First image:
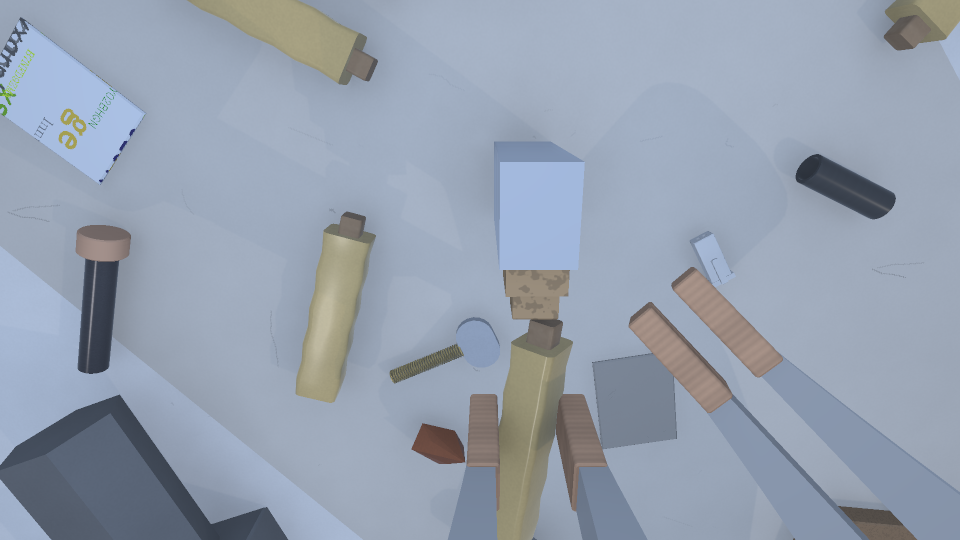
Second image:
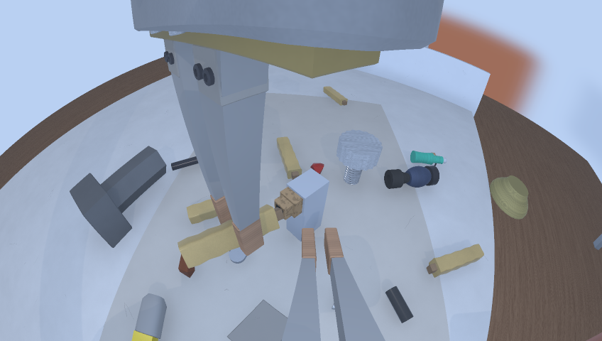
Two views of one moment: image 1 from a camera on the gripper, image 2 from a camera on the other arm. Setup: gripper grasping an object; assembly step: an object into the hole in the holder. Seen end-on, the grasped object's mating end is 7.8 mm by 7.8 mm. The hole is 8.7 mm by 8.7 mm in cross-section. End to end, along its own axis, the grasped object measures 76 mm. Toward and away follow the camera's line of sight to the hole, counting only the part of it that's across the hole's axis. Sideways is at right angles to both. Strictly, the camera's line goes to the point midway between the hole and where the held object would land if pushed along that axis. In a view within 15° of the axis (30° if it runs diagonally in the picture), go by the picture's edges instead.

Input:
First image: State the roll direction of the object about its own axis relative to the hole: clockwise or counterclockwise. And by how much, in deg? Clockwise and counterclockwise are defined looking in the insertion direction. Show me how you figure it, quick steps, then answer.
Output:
Across its tip, its midline runs from [534, 316] to [559, 324]
Matched to the hole, that would run from [533, 318] to [560, 322]
So it's rolled about 32° counterclockwise
So: counterclockwise, 32°
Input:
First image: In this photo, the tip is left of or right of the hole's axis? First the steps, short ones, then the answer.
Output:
Tip at [546, 320], hole at [533, 310]
Gap along the axis ≈ 2.0 mm
Pushed straight in, it lands at [547, 314]
Its miss has a component of 14.1 px right
Scale that way ≈ 3.53 px/mm
Offset = 14.1 / 3.53 = 4.0 mm
So: right
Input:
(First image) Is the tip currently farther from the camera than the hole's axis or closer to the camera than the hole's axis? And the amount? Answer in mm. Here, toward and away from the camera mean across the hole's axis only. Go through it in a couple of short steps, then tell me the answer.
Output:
The first image: tip at [546, 320], hole at [533, 310]
The second image: tip at [280, 212], hole at [279, 210]
Let g be the gap along the axis, d the offset away from the first image's camera, and s the offset to the right in the first image
s ≈ 4.0 mm
In the first image it looks 2.7 mm out along the axis: 0.92 g - 0.4 d + 0.01 s = 2.7
In the second image it looks 0.3 mm out along the axis: 0.92 g + 0.3 d - 0.24 s = 0.3
Solving: g = 2.0 mm, d = -2.0 mm
So: closer, 2.0 mm
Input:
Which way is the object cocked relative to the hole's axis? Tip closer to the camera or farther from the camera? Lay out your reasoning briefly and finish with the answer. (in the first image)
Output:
Tip at [546, 320]
50 mm back along its center line: [519, 471]
If it were straight, that would be at [540, 465]
The difference has a component of 9.5 px closer to the camera
At about 2.24 px/mm, that's 9.5 / 2.24 = 4.2 mm
Its back end leans asin(4.2 / 50) = 5° that way, so its tip points farther from the camera
So: farther
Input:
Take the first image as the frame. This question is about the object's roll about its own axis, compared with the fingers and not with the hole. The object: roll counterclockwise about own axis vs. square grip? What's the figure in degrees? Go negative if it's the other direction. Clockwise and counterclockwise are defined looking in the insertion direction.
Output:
31
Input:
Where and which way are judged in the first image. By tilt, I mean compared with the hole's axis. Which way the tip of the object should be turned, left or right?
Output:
It should be turned to the left.
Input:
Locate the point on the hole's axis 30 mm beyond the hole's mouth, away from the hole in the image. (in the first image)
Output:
[530, 400]
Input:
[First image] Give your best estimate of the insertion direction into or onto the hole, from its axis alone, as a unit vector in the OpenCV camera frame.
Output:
[0.00, -0.95, -0.32]
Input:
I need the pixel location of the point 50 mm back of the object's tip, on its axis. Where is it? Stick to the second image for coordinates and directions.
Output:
[217, 240]
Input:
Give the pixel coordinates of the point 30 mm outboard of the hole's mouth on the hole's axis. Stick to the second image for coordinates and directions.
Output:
[247, 232]
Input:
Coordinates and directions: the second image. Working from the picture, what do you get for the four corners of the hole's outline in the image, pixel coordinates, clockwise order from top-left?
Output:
[275, 203], [283, 210], [283, 217], [276, 210]
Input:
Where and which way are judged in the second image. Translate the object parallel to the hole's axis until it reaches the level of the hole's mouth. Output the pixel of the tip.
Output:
[282, 211]
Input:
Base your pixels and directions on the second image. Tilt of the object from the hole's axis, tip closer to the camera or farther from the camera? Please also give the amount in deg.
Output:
closer, 1°
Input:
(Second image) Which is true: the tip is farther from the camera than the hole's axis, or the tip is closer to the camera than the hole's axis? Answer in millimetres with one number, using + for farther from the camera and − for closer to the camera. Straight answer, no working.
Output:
-4.1
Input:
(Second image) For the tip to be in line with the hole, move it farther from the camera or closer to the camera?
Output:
farther
